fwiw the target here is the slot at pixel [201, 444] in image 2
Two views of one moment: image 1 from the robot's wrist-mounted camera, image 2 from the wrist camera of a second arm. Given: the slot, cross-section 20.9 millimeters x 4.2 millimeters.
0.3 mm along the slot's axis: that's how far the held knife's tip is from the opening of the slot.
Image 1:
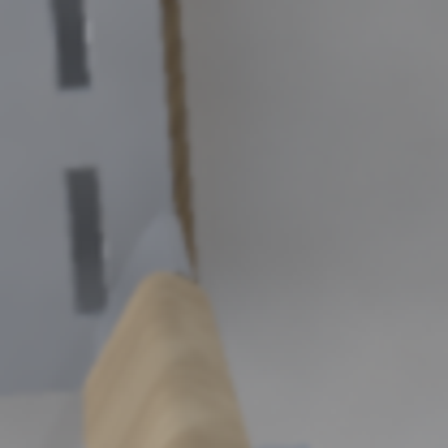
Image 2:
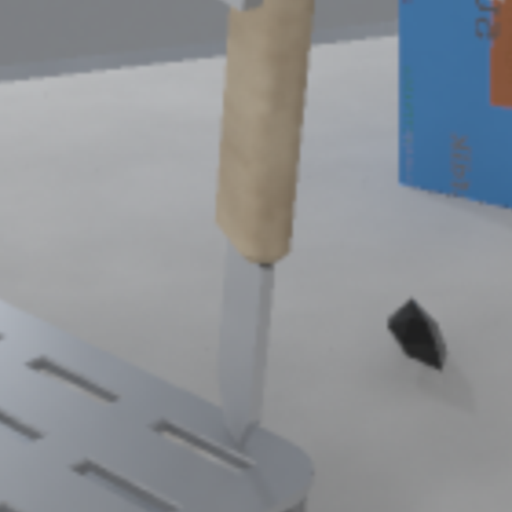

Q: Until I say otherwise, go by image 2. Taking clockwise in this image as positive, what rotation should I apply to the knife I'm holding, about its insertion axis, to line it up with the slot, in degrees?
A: -32°
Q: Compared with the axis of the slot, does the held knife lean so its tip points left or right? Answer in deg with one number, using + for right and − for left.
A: -1
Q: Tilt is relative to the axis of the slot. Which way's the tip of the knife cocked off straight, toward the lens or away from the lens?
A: Toward
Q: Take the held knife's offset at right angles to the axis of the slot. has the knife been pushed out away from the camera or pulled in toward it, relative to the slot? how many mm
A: pushed out away from the camera, 3.3 mm
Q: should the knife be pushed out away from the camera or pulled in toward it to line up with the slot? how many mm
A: pulled in toward the camera, 3.3 mm
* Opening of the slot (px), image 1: (87, 243)
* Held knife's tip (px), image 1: (134, 257)
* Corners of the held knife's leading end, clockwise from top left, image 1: (144, 232), (151, 236), (125, 283), (118, 279)
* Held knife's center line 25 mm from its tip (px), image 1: (142, 312)
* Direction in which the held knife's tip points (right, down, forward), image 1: [-0.10, -0.26, 0.96]
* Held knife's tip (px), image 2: (234, 435)
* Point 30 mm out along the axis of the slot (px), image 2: (208, 294)
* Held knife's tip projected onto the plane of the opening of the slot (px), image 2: (234, 436)
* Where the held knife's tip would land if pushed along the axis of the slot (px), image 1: (134, 257)
